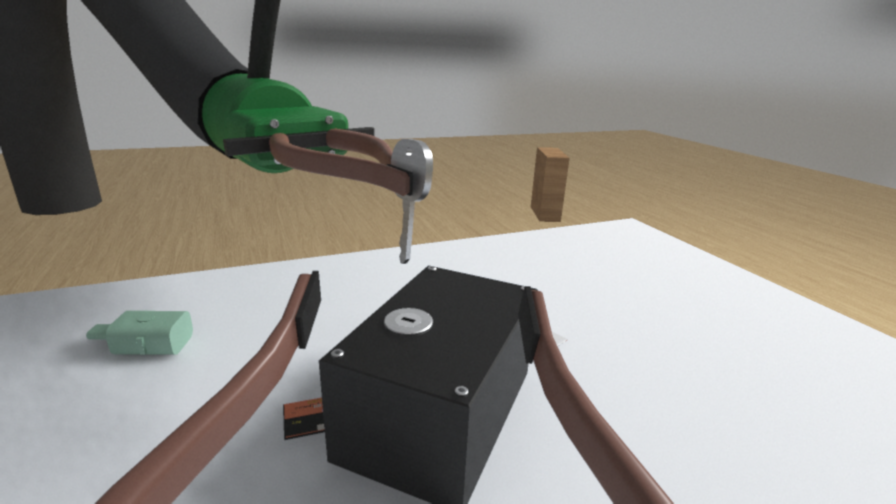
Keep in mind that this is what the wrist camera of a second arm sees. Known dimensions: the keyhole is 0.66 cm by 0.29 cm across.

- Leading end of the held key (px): [403, 263]
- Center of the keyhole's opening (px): [408, 319]
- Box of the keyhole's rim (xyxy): [400, 316, 416, 323]
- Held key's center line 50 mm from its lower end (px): [411, 154]
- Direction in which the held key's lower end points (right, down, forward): [-0.10, 0.95, 0.28]

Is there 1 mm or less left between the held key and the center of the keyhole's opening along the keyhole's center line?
No
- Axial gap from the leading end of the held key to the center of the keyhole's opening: 23.8 mm
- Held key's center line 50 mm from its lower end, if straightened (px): [403, 156]
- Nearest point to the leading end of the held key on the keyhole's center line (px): [408, 273]
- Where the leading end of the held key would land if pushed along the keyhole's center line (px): [403, 307]

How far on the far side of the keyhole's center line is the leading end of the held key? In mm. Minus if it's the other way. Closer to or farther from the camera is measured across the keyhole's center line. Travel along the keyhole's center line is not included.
11.3

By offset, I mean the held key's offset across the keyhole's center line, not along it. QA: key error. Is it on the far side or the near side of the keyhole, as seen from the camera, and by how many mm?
Far side, 11.3 mm

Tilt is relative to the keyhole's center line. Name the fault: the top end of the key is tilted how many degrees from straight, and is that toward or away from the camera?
7 degrees away from the camera

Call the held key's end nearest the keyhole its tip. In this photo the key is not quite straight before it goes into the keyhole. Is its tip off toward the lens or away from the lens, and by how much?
Toward the lens, 7°

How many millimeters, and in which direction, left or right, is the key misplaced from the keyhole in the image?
2.2 mm, left

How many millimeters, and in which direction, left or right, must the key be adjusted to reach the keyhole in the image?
2.2 mm, right

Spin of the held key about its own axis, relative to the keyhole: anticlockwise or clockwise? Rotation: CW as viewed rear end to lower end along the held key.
Clockwise

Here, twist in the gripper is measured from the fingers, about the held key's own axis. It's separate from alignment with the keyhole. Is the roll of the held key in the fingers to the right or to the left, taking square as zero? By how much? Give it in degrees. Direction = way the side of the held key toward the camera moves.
Can't tell exactly from this view: somewhere between 12° left and 22° right. I'd look again from closer, or from another side.

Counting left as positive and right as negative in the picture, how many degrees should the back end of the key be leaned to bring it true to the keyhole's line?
4°

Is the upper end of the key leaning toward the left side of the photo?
No
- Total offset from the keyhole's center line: 11.5 mm
